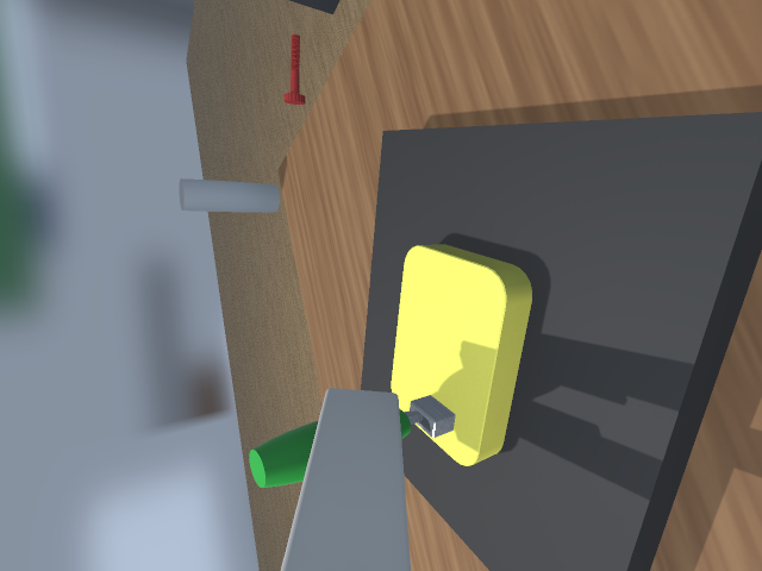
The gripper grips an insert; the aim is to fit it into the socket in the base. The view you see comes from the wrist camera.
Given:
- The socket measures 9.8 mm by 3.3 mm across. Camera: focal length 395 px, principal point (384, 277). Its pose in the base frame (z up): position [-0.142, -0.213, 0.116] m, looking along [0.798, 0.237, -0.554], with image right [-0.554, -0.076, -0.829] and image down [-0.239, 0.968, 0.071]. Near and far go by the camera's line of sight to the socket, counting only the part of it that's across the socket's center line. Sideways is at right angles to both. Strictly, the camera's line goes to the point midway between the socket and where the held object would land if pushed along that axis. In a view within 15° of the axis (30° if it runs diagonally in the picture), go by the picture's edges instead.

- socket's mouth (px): (420, 419)
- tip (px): (416, 414)
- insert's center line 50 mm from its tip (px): (261, 466)
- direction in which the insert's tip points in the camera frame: [0.83, -0.07, 0.55]

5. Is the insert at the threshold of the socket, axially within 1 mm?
yes
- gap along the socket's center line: 0.1 mm
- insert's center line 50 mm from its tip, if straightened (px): (261, 466)
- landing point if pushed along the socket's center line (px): (416, 414)

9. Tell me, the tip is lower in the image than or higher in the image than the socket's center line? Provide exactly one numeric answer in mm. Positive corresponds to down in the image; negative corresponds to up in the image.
-1.8

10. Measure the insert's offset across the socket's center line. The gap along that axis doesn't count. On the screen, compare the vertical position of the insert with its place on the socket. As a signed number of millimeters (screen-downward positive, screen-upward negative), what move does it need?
+1.8 mm

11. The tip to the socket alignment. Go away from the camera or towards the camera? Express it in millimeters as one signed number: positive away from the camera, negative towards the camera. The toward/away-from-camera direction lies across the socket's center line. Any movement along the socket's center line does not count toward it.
-1.6

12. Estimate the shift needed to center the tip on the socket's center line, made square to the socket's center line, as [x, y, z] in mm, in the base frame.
[-2.3, 0.3, 0.0]

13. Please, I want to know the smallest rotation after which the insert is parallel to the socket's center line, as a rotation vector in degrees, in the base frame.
[0, 0, 0]

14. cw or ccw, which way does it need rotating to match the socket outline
cw

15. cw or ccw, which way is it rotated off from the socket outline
ccw

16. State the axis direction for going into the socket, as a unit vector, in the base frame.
[0.00, 0.00, -1.00]

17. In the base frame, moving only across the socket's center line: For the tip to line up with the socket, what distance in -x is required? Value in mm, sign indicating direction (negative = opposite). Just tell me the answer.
2.3
